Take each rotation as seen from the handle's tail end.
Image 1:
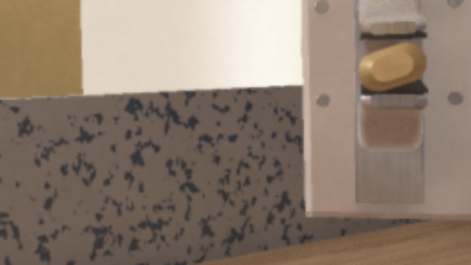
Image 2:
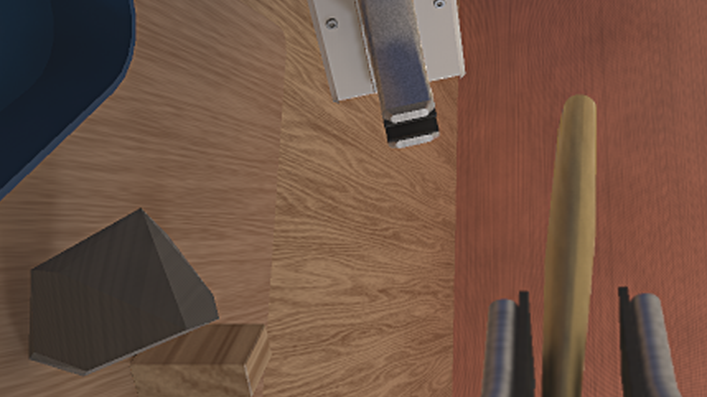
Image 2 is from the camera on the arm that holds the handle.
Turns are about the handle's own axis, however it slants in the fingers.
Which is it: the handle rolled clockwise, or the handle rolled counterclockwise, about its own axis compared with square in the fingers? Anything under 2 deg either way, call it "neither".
Clockwise

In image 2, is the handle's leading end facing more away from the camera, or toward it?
Away

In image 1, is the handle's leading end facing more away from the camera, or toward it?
Toward
